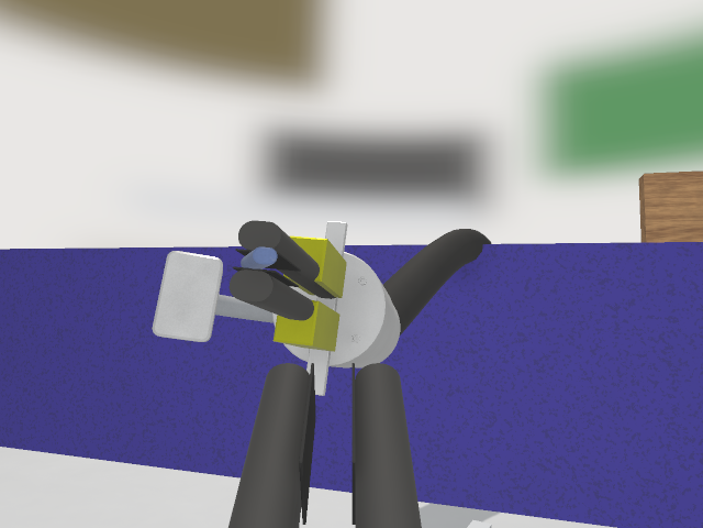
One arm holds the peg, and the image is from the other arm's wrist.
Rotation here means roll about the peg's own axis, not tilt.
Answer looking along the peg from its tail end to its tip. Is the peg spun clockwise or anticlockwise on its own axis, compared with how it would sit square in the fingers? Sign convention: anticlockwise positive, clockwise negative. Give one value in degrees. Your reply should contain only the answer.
-6

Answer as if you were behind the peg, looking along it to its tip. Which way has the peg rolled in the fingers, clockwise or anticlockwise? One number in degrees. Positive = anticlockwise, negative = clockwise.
-6
